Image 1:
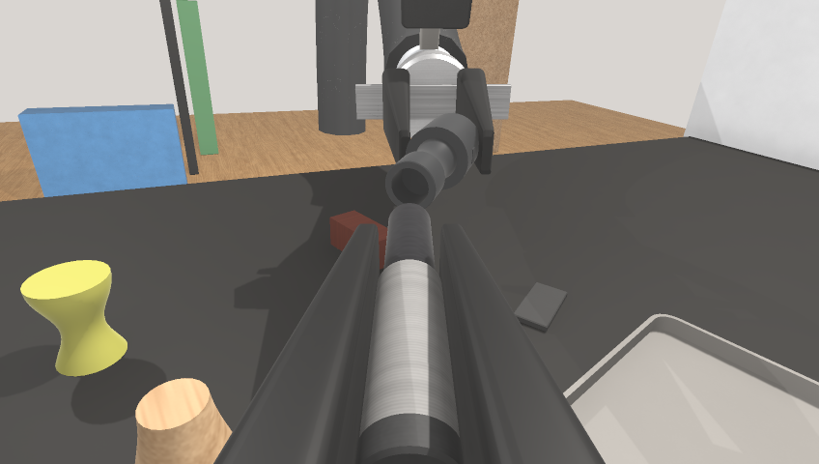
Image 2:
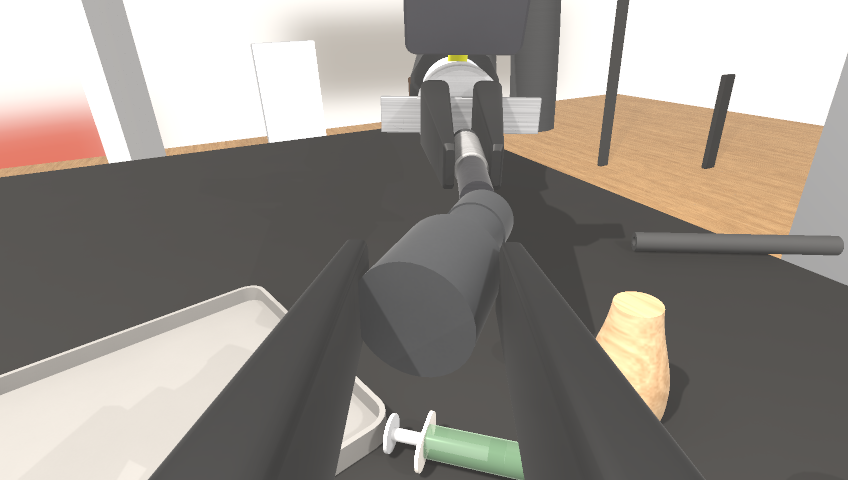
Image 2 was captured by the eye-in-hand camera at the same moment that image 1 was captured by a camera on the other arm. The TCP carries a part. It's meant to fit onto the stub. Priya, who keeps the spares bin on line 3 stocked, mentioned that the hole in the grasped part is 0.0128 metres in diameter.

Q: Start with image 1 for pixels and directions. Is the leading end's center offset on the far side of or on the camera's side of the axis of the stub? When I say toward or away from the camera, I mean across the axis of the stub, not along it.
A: Camera's side
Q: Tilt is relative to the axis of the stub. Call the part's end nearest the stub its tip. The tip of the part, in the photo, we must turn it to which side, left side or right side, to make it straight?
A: right
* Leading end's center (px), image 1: (409, 187)
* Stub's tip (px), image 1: (409, 222)
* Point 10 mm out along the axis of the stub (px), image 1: (409, 208)
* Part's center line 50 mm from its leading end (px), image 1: (448, 146)
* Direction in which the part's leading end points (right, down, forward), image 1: [-0.33, 0.43, -0.84]
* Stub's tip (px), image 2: (477, 197)
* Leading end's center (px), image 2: (483, 218)
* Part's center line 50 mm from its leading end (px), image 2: (422, 305)
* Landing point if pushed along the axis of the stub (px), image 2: (477, 192)
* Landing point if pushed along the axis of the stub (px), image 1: (409, 216)
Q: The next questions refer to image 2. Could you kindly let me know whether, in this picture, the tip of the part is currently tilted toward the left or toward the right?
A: The tip is tilted toward the right.
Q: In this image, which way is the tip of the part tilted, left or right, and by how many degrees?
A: Right, 18 degrees
